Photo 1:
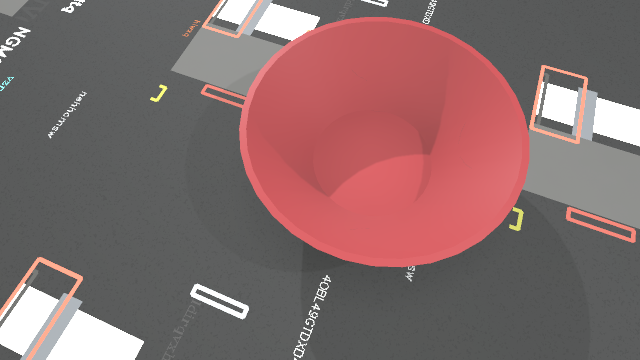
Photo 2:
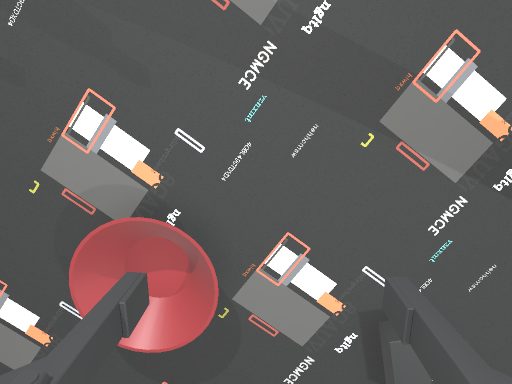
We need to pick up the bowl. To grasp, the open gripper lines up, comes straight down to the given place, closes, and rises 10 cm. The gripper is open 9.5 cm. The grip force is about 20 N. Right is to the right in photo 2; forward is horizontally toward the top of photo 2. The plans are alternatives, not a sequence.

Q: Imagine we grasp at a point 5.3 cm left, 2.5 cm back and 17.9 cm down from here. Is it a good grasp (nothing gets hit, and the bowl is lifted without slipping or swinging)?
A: No.

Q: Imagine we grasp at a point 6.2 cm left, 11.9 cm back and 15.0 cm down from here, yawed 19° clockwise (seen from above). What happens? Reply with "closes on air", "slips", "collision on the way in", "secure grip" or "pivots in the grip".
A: closes on air
